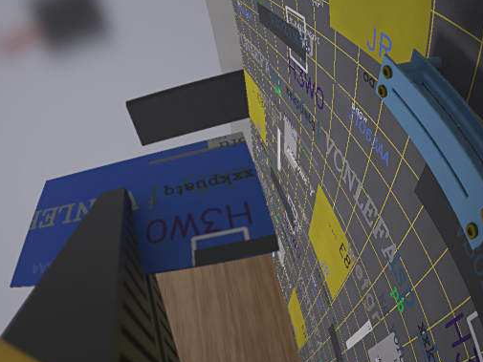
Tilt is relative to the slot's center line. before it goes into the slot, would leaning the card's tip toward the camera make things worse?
yes
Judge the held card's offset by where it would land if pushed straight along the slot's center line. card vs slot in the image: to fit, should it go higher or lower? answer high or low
low
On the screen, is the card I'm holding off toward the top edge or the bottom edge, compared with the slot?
top
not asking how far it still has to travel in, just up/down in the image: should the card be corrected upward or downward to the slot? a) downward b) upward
a
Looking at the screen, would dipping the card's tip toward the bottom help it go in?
No
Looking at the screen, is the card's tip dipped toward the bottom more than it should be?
Yes
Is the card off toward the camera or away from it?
away
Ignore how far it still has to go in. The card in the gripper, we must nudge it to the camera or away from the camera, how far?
To the camera, 1.2 mm.
